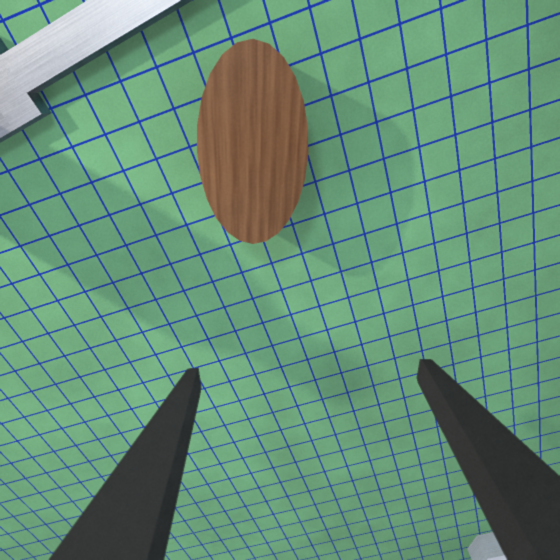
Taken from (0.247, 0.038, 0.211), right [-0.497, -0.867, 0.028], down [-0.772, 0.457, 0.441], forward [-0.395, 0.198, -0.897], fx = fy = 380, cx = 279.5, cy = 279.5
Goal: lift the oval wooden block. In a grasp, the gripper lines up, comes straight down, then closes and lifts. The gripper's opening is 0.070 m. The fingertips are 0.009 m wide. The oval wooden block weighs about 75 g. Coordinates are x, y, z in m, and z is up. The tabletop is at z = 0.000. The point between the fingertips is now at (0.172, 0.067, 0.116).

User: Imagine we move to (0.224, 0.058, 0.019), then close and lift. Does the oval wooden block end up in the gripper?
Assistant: Yes
